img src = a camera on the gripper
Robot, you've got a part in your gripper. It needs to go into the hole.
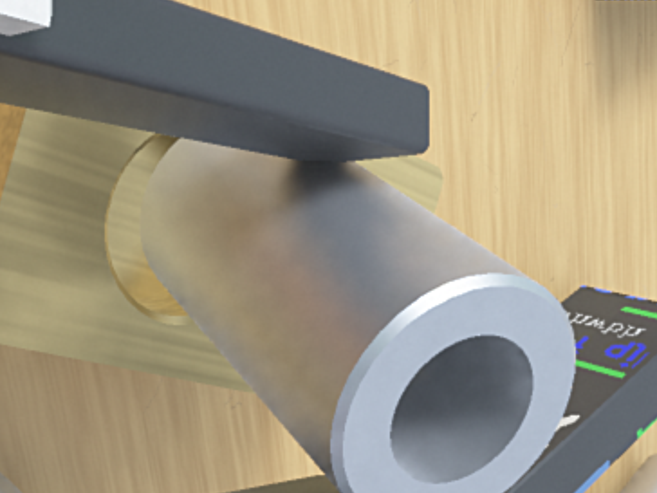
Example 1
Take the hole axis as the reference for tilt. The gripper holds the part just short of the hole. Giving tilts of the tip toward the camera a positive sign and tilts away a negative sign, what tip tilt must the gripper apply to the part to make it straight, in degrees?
+11°

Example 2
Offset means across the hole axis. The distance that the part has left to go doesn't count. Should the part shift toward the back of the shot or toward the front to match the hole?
Toward the back

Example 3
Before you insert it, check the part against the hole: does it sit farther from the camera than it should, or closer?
Closer

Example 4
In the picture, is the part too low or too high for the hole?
It's too high in the picture.

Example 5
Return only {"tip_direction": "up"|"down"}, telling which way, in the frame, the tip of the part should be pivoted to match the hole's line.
{"tip_direction": "down"}
